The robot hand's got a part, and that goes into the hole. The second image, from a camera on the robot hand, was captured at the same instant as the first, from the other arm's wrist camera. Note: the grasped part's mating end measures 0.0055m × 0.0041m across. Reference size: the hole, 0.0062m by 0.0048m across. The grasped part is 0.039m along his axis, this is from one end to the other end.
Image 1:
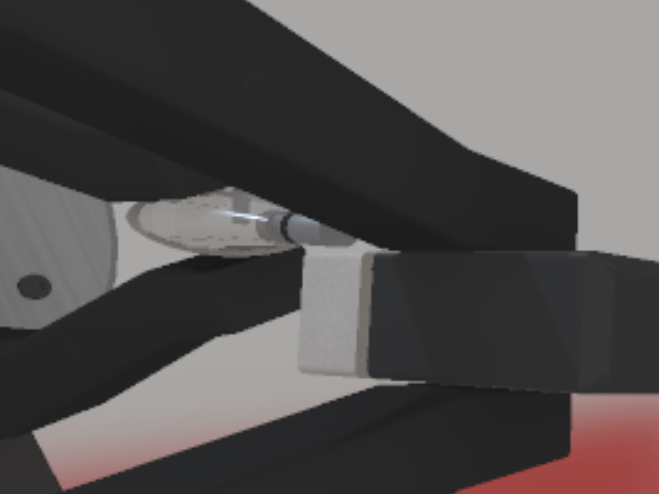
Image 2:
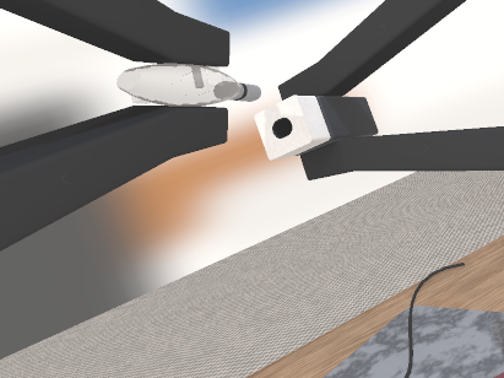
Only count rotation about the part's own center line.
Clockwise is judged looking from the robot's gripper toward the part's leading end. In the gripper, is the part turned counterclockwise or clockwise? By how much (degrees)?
Counterclockwise, 20.3°
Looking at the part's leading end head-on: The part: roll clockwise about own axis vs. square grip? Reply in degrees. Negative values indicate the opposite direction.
20.3
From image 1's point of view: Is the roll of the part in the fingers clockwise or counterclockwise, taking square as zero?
Clockwise
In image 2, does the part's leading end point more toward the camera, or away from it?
Away
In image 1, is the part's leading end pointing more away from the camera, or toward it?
Toward
